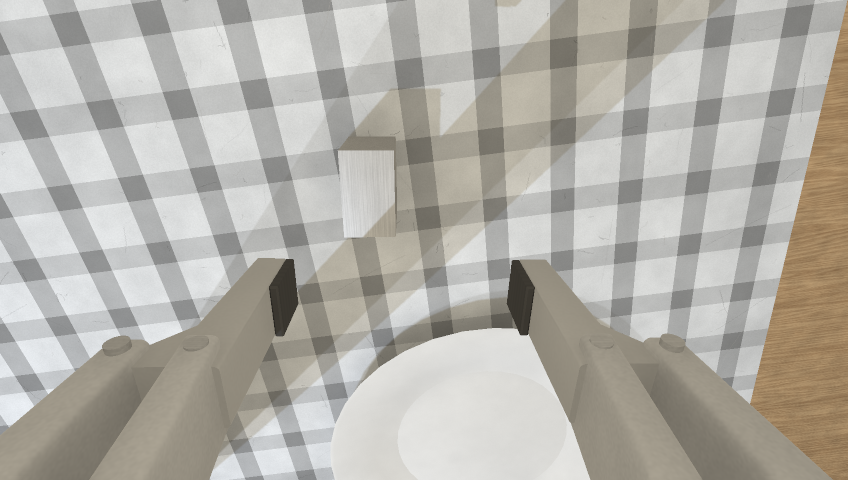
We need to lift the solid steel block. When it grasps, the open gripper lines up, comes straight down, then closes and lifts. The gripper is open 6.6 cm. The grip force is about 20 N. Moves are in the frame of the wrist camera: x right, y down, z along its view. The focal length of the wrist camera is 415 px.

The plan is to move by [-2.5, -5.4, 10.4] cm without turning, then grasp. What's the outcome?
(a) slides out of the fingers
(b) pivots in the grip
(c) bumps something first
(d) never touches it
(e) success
e
